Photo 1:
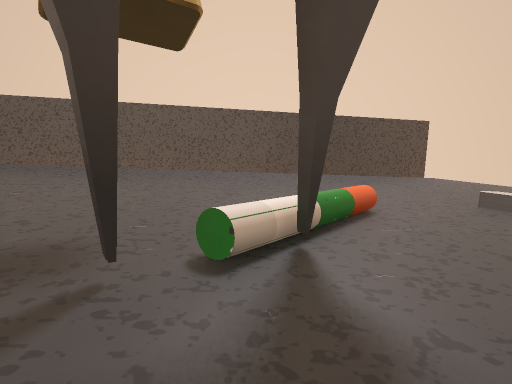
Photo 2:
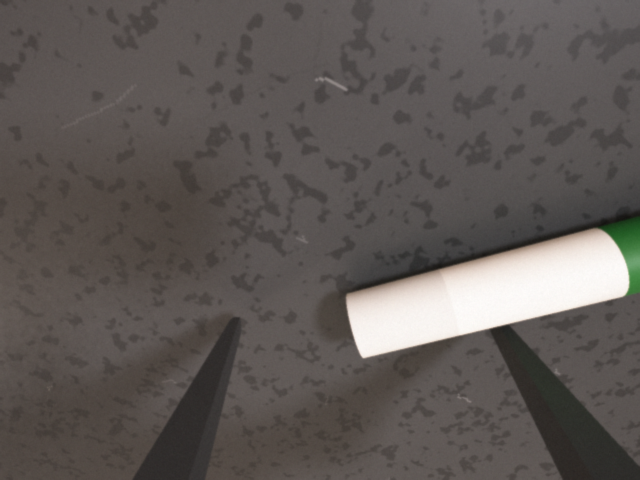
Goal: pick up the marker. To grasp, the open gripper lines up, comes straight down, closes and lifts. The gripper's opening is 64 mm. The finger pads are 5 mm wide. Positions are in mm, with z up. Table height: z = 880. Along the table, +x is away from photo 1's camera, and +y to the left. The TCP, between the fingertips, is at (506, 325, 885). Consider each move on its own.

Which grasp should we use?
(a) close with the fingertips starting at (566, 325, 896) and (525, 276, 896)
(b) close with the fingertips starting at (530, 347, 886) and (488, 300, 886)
(b)
